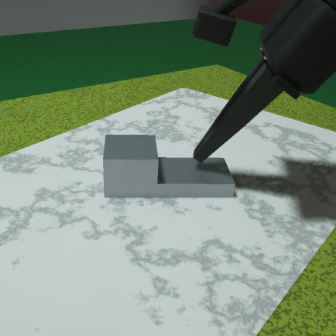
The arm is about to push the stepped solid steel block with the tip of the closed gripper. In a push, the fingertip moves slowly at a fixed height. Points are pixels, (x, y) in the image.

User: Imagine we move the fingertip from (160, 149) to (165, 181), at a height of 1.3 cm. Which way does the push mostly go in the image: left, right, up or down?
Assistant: down

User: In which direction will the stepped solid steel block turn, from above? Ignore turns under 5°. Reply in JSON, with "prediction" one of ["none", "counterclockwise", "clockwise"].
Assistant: {"prediction": "clockwise"}
